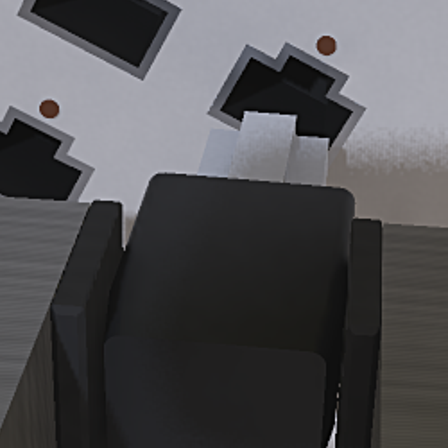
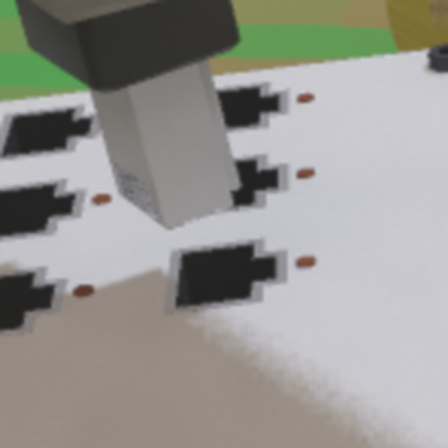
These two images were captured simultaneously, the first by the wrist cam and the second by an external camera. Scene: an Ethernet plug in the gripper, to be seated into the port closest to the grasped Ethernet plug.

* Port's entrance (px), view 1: [286, 110]
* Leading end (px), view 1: [269, 161]
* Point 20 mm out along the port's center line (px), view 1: [272, 201]
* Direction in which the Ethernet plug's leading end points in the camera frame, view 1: [0.04, -0.53, 0.84]
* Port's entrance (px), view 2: [215, 275]
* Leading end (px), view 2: [175, 201]
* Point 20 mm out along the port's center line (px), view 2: [177, 75]
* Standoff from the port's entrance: 0.0079 m
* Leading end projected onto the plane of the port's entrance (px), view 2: [191, 278]
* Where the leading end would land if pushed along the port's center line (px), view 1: [274, 127]
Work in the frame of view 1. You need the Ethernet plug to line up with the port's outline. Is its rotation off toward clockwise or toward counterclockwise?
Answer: It's off toward counterclockwise.
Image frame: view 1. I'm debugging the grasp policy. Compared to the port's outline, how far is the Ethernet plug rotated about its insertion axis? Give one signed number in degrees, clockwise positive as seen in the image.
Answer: -26°
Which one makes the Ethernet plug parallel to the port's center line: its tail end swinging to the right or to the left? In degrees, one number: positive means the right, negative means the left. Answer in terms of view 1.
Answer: 1
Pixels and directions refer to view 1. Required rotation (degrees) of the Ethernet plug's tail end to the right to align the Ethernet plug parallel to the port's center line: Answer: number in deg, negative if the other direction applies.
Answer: 1
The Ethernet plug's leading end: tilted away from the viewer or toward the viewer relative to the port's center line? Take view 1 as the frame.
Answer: Toward
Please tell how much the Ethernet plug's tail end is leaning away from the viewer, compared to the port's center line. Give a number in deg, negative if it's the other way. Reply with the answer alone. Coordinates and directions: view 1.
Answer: 3
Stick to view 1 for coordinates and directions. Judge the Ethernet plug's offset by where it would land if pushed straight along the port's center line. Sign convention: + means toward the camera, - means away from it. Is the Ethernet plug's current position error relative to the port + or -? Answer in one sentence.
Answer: The error is -.
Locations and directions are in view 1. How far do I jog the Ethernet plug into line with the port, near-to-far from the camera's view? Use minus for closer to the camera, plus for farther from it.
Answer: -2.1 mm
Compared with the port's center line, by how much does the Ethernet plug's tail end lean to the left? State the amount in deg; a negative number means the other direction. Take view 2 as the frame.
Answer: 4
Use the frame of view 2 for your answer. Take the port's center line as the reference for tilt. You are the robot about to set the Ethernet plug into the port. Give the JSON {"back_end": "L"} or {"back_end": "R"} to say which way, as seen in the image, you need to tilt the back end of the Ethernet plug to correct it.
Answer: {"back_end": "R"}
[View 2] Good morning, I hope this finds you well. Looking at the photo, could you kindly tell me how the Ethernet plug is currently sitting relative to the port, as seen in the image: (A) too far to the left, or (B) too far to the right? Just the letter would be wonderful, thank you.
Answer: A
